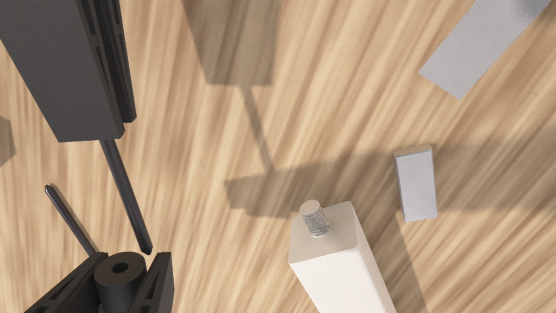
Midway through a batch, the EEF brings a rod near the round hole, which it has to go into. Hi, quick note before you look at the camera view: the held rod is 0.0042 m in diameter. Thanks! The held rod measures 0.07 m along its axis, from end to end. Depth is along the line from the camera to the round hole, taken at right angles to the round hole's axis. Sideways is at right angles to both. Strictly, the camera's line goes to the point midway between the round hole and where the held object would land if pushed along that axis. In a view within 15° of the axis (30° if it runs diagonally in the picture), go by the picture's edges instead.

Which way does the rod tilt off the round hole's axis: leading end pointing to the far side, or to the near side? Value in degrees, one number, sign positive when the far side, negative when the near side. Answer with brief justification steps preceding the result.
If it were straight, the rod would be seen about 50° from end-on
It's seen about 58° from end-on
Its rear end leans 58 - 50 = 8° to the far side, so its leading end points to the near side
=> -8
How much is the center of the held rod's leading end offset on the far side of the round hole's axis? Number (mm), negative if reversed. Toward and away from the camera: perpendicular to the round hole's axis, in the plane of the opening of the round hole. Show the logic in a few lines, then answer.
Leading end at (149, 254), round hole at (120, 266)
Gap along the axis ≈ 0.2 mm
Pushed straight in, it lands at (149, 254)
Its miss has a component of 3.6 px to the far side
Scale that way ≈ 1.92 px/mm
Offset = 3.6 / 1.92 = 1.9 mm
=> +1.9
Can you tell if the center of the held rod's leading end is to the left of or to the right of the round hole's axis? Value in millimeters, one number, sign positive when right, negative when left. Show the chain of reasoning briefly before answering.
Leading end at (149, 254), round hole at (120, 266)
Gap along the axis ≈ 0.2 mm
Pushed straight in, it lands at (149, 254)
Its miss has a component of 31.1 px right
Scale that way ≈ 3.26 px/mm
Offset = 31.1 / 3.26 = 9.5 mm
=> +9.5
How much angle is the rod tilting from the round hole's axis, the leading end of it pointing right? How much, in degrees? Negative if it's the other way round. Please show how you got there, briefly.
Leading end at (149, 254)
30 mm back along its center line: (120, 177)
If it were straight, that would be at (135, 179)
The difference has a component of 14.2 px left
At about 3.5 px/mm, that's 14.2 / 3.5 = 4.1 mm
Its rear end leans asin(4.1 / 30) = 8° that way, so its leading end points right
=> +8
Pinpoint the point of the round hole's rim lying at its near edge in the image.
(120, 271)
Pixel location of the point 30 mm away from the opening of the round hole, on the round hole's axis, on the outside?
(102, 189)
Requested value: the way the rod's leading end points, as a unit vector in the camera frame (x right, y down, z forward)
[0.16, 0.91, 0.37]
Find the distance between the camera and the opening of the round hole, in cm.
13.0 cm
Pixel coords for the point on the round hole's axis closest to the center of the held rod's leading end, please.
(119, 266)
